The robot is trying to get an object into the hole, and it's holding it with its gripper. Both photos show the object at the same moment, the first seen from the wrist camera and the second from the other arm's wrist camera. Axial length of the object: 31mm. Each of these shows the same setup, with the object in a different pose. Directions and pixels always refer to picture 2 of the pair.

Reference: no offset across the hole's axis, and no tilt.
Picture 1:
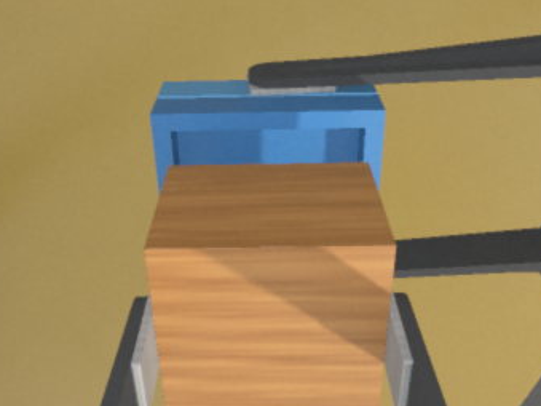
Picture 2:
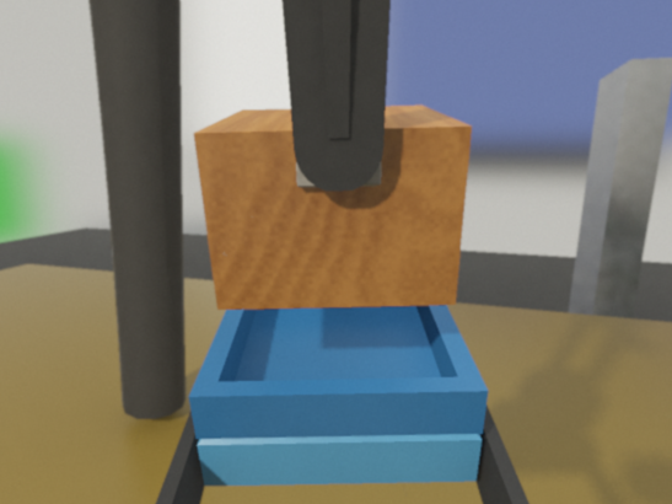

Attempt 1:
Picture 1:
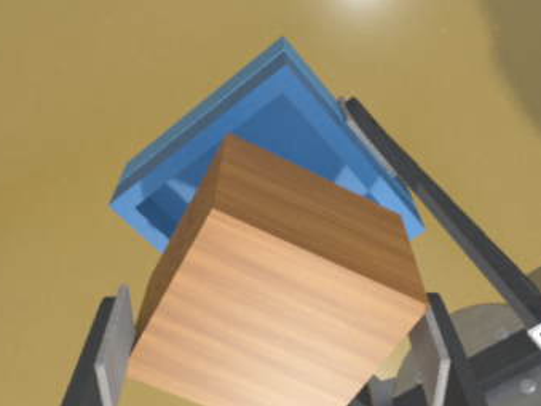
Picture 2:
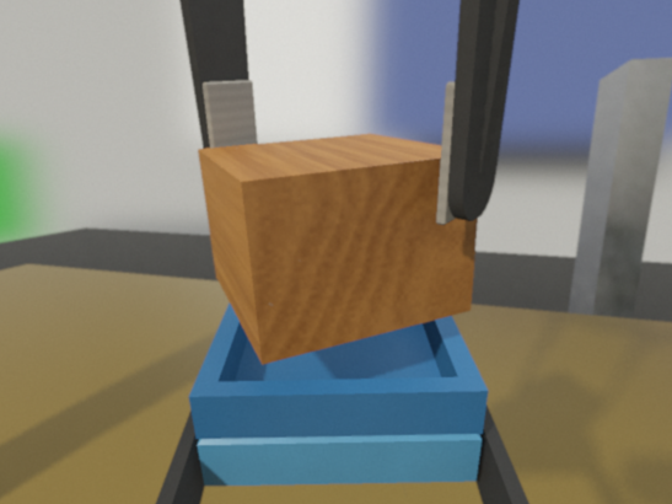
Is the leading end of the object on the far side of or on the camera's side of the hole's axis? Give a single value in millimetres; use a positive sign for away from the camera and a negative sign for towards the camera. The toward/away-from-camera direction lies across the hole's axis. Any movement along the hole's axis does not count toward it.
-2.3
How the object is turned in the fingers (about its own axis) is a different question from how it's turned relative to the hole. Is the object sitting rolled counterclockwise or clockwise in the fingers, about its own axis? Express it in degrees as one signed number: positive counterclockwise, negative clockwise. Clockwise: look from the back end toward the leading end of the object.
-28
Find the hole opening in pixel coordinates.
(336, 320)
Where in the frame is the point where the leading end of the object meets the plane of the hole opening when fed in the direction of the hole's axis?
(331, 324)
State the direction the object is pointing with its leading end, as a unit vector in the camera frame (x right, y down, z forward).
[0.04, 0.92, 0.38]

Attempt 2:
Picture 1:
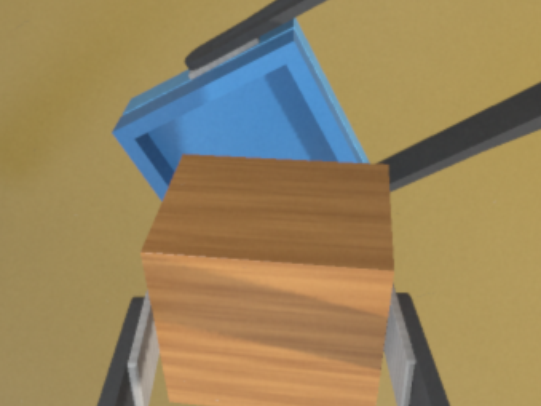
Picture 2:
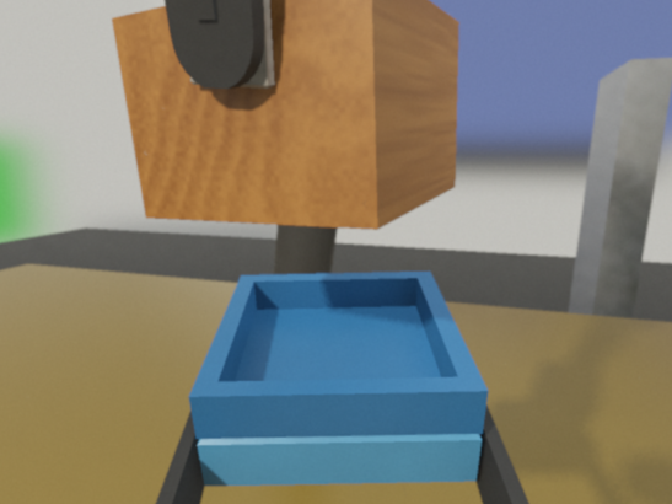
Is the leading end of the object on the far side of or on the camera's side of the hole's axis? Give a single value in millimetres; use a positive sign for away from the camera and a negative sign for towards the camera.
-9.3
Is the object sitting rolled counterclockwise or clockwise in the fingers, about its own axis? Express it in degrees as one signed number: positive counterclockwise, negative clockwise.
0
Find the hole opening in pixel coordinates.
(336, 320)
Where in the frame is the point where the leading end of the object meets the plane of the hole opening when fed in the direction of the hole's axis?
(320, 341)
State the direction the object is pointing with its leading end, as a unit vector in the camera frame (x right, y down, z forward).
[0.05, 0.95, 0.29]

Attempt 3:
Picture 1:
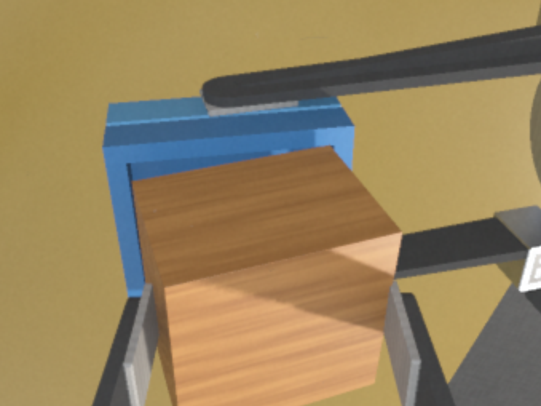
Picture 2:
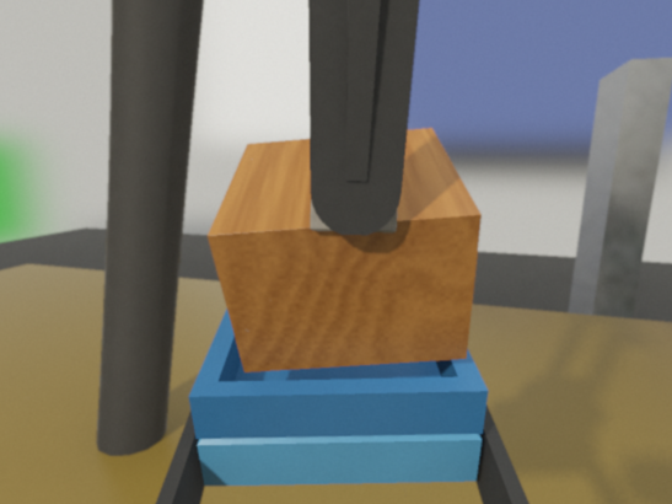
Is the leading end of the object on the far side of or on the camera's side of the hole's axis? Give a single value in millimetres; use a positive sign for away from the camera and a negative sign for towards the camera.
0.5
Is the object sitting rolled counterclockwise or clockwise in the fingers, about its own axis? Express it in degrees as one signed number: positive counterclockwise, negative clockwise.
-2
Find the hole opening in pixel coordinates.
(336, 320)
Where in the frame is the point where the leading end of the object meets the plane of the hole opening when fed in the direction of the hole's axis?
(350, 318)
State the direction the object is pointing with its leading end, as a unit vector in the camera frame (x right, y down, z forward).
[0.09, 0.82, 0.57]

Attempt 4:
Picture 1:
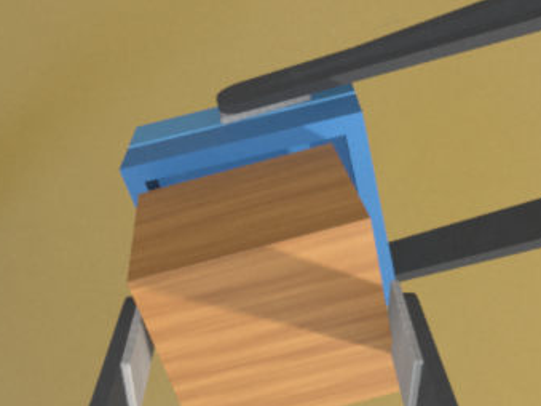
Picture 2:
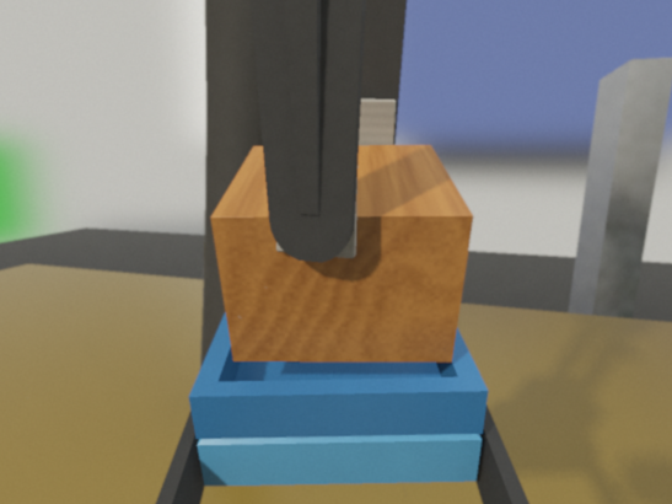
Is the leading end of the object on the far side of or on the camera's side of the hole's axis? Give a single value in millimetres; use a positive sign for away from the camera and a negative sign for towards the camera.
2.3
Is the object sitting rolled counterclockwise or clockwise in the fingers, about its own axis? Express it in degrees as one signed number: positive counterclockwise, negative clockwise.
12
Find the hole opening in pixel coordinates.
(336, 320)
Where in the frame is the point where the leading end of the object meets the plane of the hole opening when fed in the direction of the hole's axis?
(342, 315)
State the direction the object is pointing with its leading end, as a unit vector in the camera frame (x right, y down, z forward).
[0.01, 0.86, 0.51]
